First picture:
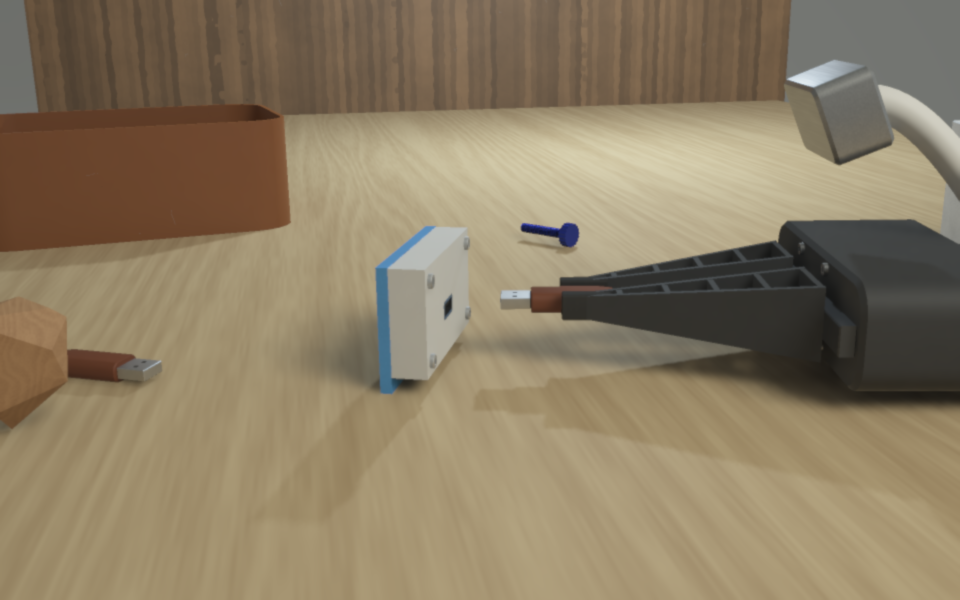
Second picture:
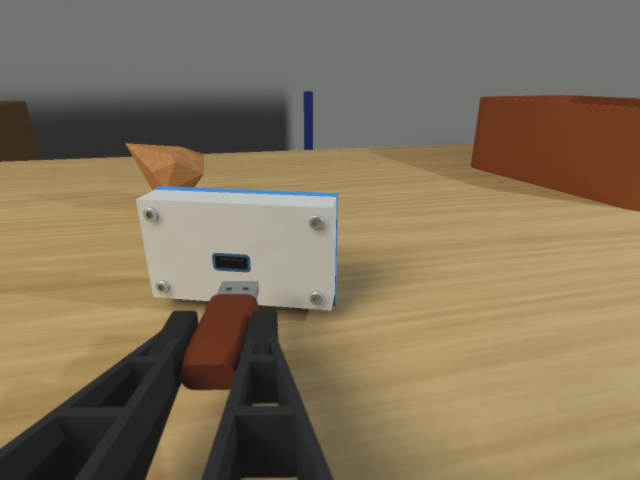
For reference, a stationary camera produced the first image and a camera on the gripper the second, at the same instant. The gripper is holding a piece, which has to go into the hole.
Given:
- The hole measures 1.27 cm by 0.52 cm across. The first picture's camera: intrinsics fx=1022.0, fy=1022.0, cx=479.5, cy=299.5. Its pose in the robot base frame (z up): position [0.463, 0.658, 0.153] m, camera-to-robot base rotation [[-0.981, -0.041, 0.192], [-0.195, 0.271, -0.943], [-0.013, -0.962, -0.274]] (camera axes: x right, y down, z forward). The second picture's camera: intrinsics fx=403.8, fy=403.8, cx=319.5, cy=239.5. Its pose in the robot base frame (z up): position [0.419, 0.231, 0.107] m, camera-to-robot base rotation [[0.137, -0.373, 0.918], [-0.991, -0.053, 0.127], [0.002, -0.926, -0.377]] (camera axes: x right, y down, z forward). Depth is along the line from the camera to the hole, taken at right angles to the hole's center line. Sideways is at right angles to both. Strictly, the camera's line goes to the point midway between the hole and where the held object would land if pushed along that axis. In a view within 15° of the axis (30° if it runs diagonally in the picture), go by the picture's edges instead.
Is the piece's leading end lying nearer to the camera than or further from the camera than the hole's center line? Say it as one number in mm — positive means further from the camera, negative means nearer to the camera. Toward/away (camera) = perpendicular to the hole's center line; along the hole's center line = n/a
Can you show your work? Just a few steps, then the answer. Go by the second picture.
The second picture: leading end at (240, 286), hole at (231, 262)
The first picture: leading end at (500, 299), hole at (448, 306)
Let g be the gap along the axis, d the offset away from the second picture's camera, and s the offset to the right in the second picture
s ≈ 7.7 mm
In the second picture it looks 4.4 mm out along the axis: 0.53 g + 0.84 d - 0.04 s = 4.4
In the first picture it looks 20.7 mm out along the axis: 0.98 g - 0.07 d + 0.21 s = 20.7
Solving: g = 19.0 mm, d = -6.4 mm
=> -6.4

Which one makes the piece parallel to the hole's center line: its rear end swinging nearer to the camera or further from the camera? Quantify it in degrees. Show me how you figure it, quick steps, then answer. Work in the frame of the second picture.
Leading end at (240, 286)
30 mm back along its center line: (221, 340)
If it were straight, that would be at (205, 340)
The difference has a component of 8.4 px nearer to the camera
At about 2.97 px/mm, that's 8.4 / 2.97 = 2.8 mm
Its rear end leans asin(2.8 / 30) = 5° that way, so its leading end points further from the camera
=> 5° further

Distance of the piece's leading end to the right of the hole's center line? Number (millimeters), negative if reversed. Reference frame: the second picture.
7.7

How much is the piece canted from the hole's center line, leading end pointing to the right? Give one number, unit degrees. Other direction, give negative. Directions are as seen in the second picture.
-7

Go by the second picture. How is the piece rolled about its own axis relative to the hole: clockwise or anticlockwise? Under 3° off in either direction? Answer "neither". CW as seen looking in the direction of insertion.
neither

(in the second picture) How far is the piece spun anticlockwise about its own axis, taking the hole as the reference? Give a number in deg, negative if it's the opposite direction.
0

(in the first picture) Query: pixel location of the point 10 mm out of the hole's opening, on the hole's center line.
(473, 307)

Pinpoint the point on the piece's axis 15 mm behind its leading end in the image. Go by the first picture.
(538, 299)

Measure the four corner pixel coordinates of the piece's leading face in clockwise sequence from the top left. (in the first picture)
(500, 290), (501, 301), (500, 309), (500, 298)

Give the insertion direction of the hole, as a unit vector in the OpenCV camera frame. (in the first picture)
[-0.98, -0.04, 0.19]

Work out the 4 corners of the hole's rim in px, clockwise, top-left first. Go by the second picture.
(214, 255), (247, 257), (247, 269), (216, 267)

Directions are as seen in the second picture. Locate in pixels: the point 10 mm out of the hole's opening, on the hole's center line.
(221, 274)

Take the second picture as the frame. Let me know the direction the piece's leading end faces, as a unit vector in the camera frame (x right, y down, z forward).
[-0.01, -0.37, 0.93]

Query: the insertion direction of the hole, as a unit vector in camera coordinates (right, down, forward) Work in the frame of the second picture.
[0.14, -0.37, 0.92]

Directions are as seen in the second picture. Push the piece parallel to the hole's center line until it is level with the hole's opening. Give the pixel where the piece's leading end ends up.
(256, 262)

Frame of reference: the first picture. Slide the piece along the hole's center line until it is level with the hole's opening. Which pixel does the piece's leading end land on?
(453, 297)

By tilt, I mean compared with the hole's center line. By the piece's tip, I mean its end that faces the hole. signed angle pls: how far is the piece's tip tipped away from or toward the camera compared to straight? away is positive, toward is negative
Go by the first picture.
-8°

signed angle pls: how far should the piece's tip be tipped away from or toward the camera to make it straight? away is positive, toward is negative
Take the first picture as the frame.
+8°
